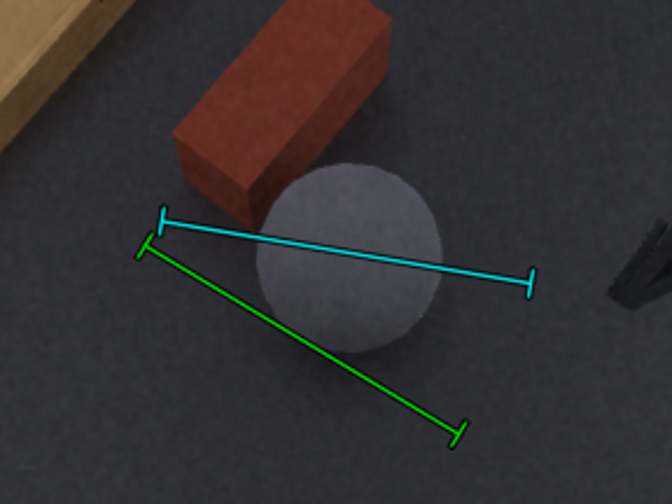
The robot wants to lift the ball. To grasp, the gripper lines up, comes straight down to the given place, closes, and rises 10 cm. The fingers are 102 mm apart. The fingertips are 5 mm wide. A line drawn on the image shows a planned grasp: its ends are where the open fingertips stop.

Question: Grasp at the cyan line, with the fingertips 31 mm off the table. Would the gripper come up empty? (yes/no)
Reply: no
